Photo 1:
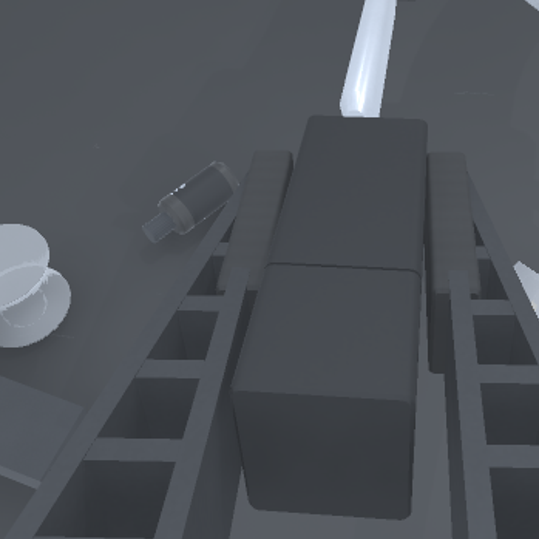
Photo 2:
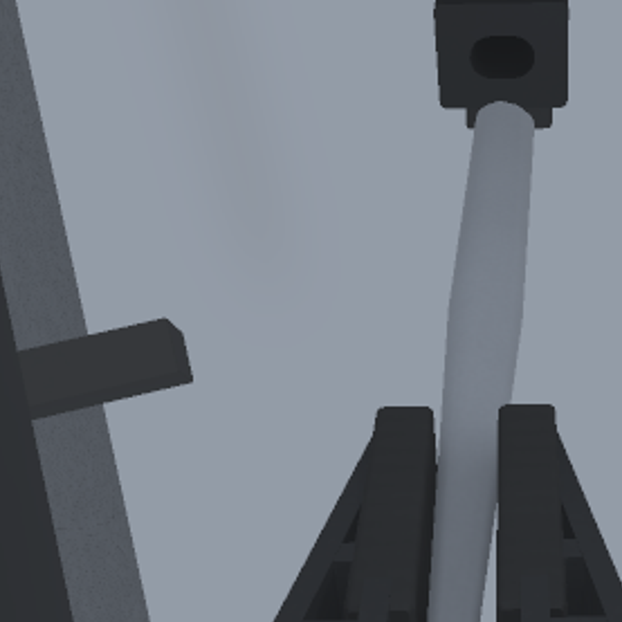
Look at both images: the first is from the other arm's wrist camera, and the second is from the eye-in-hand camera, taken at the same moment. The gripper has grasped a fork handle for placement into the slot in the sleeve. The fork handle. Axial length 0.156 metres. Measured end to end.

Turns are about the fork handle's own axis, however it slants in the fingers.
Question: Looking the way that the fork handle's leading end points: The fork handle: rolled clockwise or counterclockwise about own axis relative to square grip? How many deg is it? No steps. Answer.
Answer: Clockwise, 14°

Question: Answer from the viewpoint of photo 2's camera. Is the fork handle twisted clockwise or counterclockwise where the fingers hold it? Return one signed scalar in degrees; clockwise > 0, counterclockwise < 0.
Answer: 14

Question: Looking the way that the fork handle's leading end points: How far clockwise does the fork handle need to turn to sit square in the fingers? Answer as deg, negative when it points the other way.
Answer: -14
